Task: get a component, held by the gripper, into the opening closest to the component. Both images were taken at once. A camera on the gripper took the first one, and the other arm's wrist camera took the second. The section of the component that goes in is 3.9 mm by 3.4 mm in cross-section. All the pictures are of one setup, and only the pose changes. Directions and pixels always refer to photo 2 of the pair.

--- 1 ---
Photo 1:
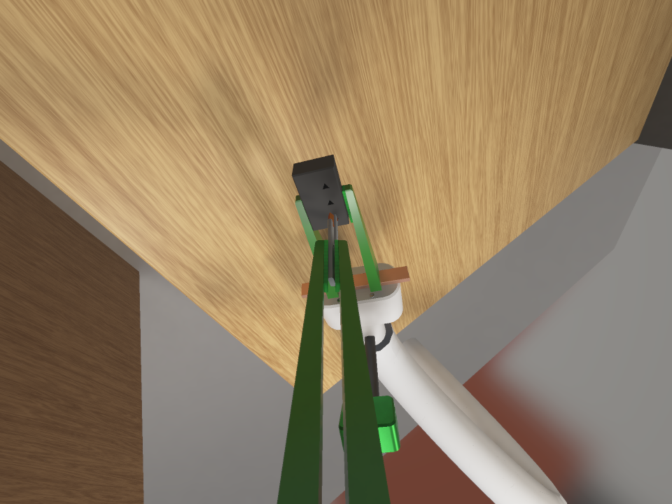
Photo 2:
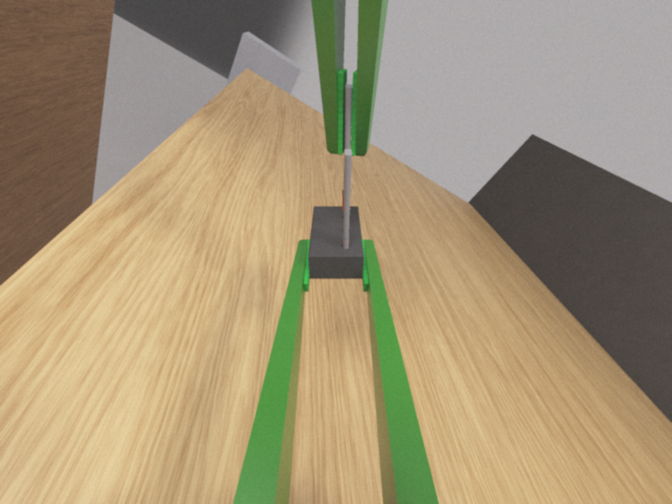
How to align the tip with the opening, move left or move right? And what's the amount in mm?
0.0 mm
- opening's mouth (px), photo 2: [345, 229]

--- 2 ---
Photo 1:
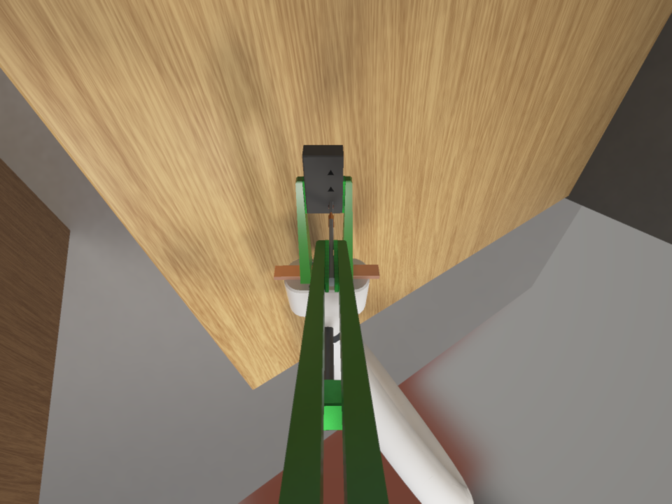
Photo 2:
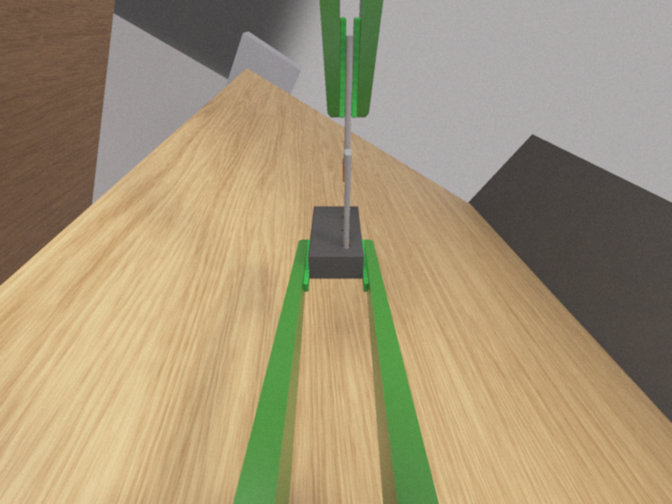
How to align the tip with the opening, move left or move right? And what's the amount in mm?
0.0 mm
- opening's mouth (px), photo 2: [345, 229]

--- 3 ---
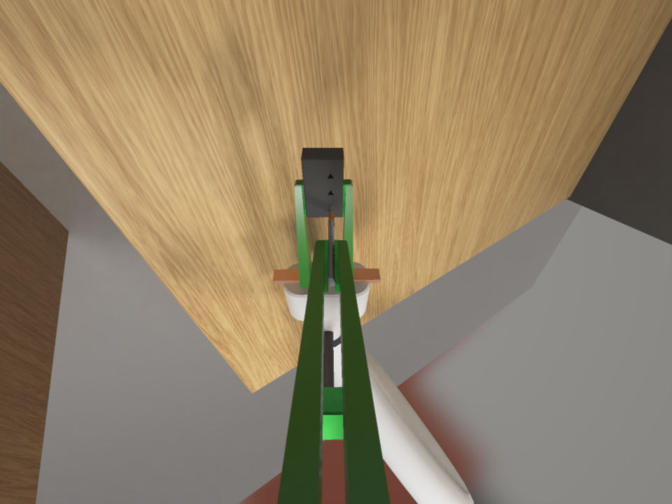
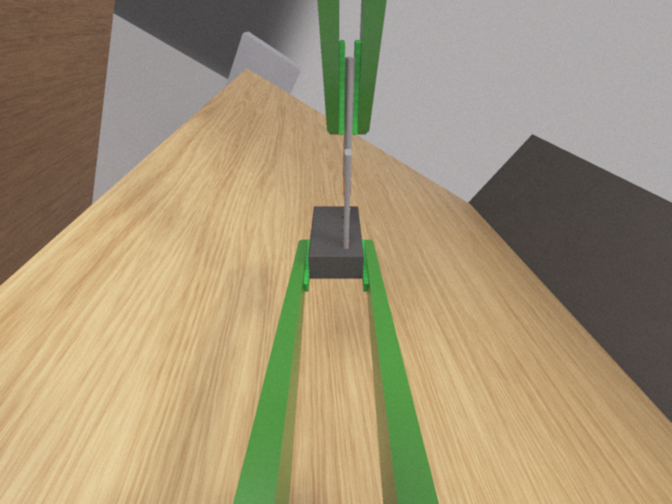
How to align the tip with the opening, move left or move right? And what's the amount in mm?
0.2 mm left
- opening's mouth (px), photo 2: [345, 229]
